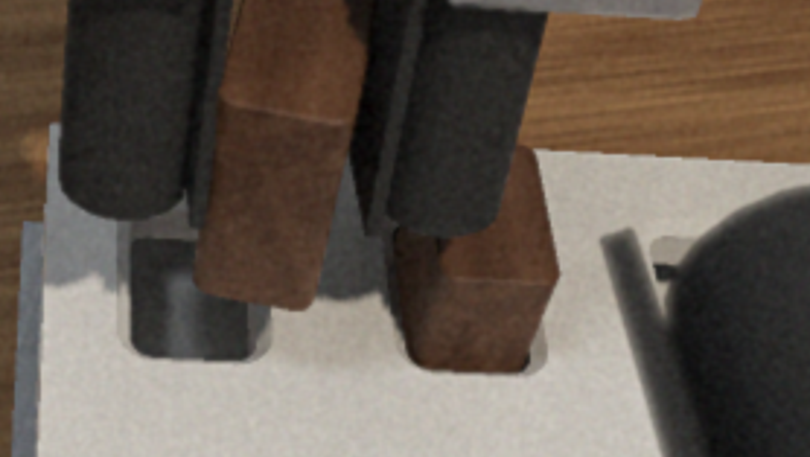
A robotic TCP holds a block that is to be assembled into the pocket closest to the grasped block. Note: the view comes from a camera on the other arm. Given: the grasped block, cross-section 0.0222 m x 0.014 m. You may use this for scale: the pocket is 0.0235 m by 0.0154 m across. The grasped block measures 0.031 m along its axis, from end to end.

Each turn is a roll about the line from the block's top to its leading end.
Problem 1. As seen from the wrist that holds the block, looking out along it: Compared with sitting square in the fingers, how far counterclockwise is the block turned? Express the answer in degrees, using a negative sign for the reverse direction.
-12.5

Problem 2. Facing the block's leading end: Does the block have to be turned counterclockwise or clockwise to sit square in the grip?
clockwise

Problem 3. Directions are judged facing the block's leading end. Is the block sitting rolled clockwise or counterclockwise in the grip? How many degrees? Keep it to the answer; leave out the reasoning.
12.5 deg counterclockwise

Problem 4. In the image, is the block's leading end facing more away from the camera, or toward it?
away

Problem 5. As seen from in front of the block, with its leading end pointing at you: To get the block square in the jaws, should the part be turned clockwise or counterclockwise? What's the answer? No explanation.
clockwise
